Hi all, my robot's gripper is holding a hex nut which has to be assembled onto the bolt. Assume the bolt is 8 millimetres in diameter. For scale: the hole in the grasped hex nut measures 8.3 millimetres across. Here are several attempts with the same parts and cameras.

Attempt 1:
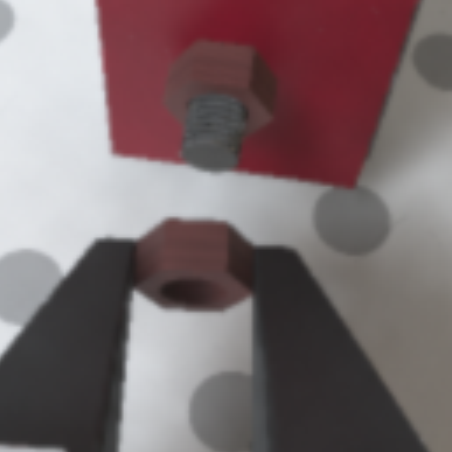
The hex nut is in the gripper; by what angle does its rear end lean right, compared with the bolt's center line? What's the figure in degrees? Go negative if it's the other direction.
6
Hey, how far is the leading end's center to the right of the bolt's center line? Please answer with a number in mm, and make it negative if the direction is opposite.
0
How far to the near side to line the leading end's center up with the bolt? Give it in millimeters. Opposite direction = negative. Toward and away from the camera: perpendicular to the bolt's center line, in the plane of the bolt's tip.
0

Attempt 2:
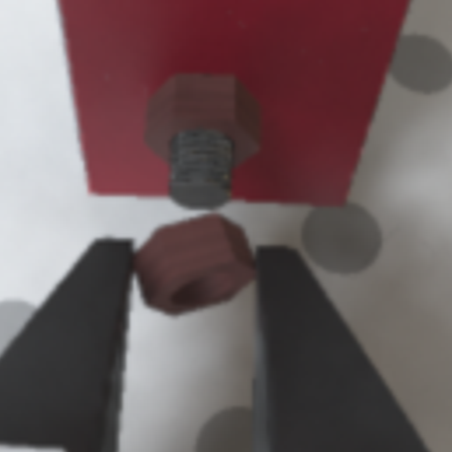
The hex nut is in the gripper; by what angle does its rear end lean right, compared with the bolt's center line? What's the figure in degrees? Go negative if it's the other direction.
20
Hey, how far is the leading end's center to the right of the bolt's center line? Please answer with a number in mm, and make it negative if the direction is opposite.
-1
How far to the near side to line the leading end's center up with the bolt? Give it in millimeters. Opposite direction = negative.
3

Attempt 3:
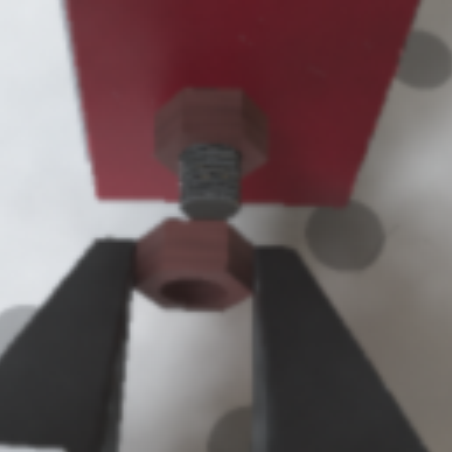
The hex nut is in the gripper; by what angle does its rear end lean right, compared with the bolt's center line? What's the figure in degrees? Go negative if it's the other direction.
-1
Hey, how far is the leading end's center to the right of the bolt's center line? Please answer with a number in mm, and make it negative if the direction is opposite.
-2
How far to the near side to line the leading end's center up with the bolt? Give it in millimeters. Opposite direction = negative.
0
